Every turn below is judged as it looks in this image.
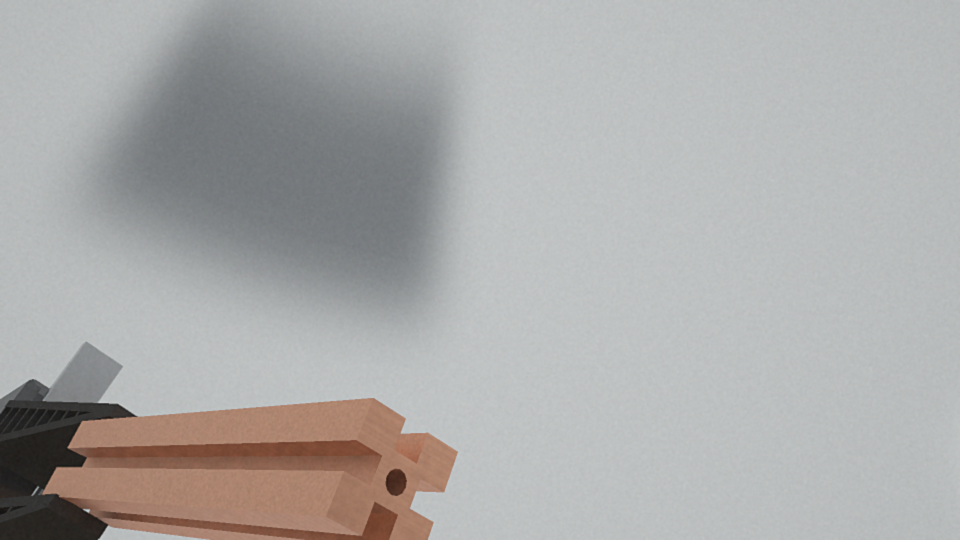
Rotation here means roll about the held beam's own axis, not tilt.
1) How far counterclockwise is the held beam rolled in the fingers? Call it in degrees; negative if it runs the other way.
7
